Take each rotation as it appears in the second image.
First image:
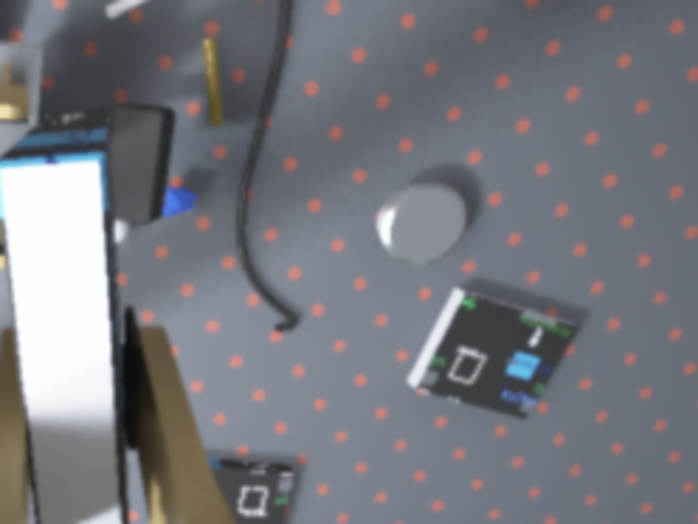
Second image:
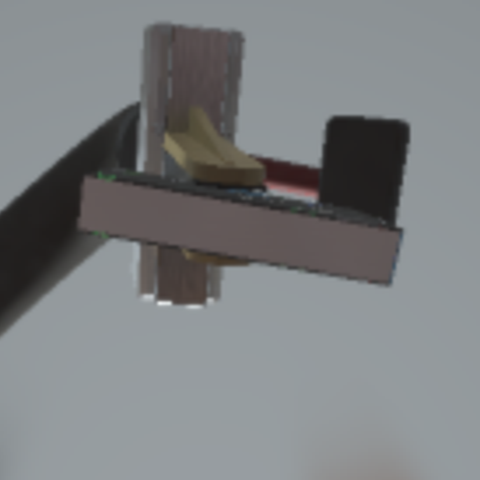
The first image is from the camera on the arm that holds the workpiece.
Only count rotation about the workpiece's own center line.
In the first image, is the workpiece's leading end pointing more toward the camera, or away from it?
away

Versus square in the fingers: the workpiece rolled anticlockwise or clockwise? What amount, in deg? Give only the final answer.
clockwise, 4 deg
